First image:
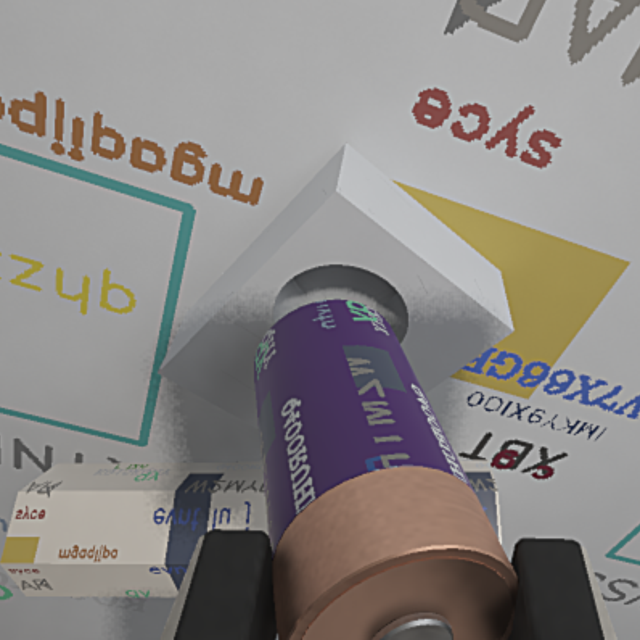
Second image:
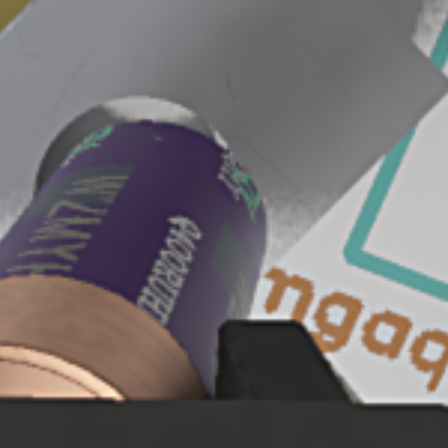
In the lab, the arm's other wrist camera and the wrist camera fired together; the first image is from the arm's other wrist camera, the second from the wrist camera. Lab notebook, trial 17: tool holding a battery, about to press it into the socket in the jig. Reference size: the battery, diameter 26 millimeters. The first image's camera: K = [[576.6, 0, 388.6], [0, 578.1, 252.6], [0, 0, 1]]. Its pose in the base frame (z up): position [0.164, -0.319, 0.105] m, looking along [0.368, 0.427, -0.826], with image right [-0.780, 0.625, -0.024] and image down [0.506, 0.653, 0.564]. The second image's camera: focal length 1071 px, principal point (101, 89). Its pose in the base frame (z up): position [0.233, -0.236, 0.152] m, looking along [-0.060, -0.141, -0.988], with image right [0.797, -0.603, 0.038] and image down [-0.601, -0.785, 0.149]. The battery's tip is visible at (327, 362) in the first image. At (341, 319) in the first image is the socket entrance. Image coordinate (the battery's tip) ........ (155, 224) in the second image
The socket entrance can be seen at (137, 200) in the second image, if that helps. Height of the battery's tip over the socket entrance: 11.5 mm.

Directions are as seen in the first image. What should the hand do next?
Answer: Swing the battery's tail end 15 deg left and 12 deg away from the camera, pivoting on its tip. Shift the battery 1 mm right. Then slide it straight in.
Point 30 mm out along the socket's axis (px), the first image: (322, 449)
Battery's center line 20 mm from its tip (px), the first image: (350, 439)
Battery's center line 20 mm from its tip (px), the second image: (114, 306)
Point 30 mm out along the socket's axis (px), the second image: (159, 276)
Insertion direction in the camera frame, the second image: [-0.04, -0.15, 0.99]
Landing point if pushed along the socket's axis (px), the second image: (147, 200)
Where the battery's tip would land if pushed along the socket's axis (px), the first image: (334, 320)
